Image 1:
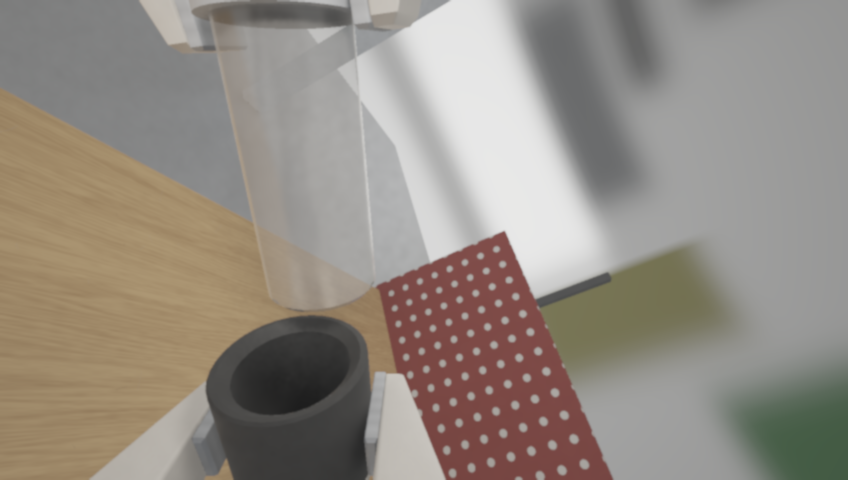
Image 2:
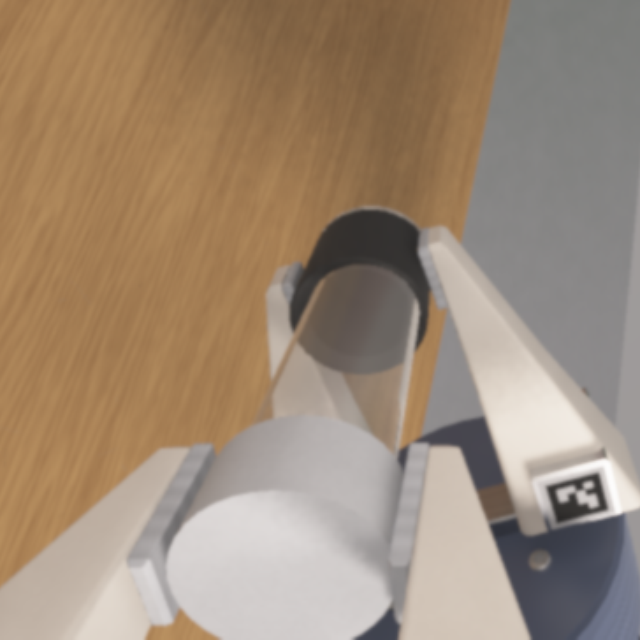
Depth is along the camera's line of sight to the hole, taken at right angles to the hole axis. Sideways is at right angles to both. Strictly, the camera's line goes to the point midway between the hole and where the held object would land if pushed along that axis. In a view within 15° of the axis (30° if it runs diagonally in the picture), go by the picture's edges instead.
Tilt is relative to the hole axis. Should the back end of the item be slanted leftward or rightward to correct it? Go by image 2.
It should be slanted rightward.
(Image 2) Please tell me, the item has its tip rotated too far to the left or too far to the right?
Too far to the right.
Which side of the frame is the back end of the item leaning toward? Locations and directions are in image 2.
Left
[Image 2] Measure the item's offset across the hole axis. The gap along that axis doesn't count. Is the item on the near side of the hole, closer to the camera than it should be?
Yes
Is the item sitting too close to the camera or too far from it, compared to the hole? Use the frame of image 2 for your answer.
Too close
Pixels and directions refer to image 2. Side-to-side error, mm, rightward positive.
0.7 mm
